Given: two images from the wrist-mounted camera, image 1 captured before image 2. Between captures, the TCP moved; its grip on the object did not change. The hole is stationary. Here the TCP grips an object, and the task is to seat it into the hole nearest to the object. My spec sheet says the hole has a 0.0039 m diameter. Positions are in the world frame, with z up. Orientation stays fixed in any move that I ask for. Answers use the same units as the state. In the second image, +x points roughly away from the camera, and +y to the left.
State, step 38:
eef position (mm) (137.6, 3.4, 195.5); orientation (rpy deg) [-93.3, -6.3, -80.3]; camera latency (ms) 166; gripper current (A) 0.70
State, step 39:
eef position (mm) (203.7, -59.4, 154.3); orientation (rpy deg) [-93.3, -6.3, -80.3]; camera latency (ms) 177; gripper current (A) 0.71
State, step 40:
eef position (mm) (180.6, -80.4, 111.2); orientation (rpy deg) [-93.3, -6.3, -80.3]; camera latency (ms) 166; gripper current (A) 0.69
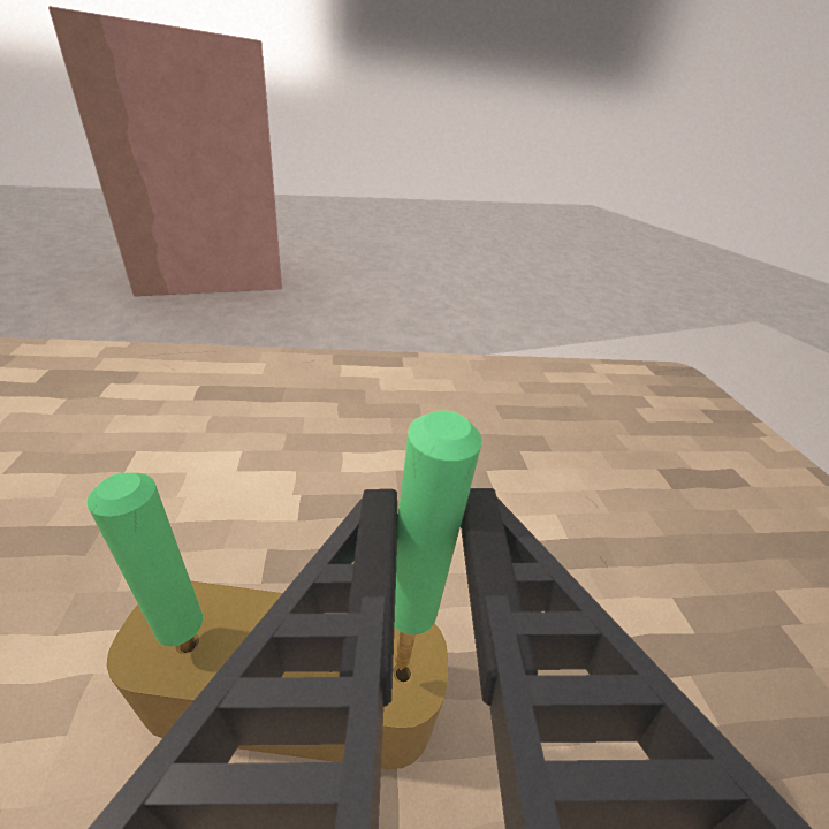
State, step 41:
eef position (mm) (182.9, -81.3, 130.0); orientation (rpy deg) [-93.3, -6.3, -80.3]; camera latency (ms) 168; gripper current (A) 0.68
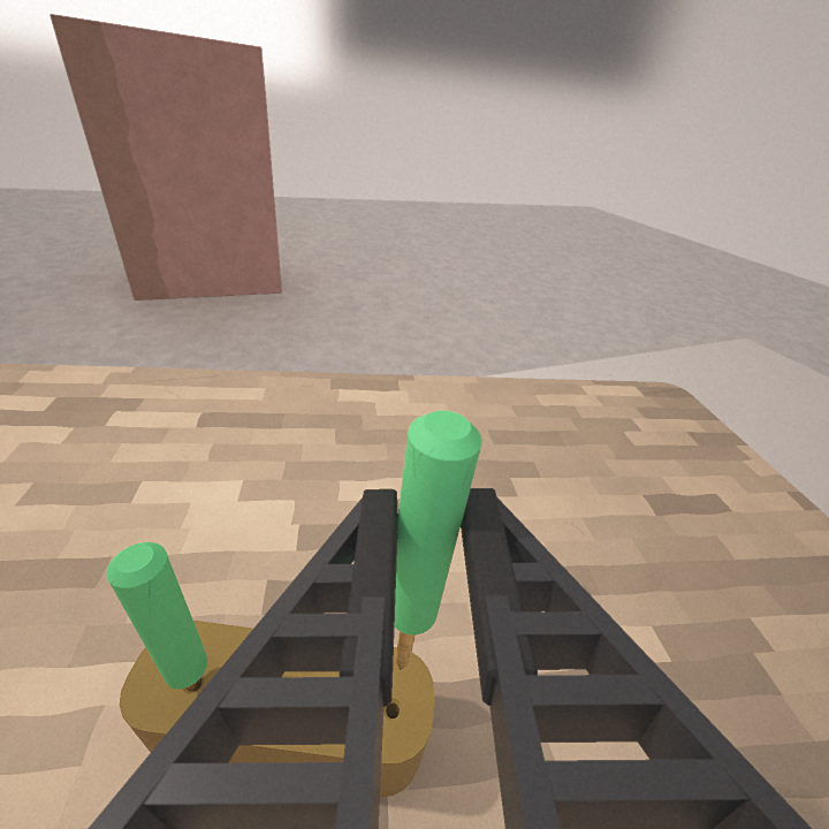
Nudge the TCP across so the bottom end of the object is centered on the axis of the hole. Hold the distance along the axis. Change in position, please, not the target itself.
(0.0, 0.0, 0.0)
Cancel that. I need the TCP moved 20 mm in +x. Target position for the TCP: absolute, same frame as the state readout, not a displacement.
(202.9, -81.3, 130.0)
